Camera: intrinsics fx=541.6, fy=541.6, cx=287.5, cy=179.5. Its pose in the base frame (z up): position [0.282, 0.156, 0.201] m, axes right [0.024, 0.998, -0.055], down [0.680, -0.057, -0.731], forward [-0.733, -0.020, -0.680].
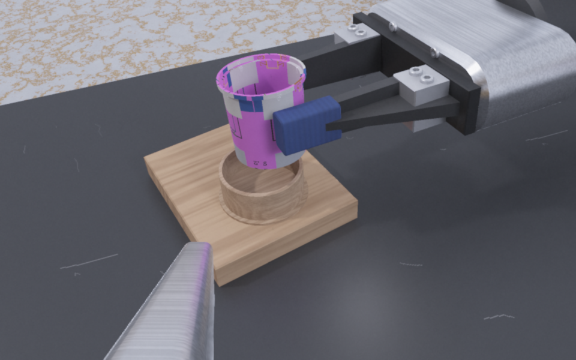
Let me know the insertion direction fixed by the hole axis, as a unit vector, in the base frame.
[0.00, 0.00, -1.00]

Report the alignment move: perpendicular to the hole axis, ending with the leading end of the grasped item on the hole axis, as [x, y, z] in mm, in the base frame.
[-0.1, -5.9, 0.0]

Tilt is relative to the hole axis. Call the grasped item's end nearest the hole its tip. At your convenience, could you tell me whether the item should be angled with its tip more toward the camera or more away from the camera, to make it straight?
Away

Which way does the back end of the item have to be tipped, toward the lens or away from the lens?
Toward the lens

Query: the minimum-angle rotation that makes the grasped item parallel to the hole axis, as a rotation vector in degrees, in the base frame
[-2, 5, 0]

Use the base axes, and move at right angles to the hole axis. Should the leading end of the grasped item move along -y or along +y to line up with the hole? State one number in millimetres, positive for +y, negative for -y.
-5.9
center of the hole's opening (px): (260, 166)
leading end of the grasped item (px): (271, 147)
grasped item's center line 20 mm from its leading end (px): (266, 110)
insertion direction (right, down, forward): [0.06, 0.73, 0.68]
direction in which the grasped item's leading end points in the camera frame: [0.09, 0.78, 0.62]
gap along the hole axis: 11.0 mm
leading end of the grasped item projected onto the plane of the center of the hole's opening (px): (272, 165)
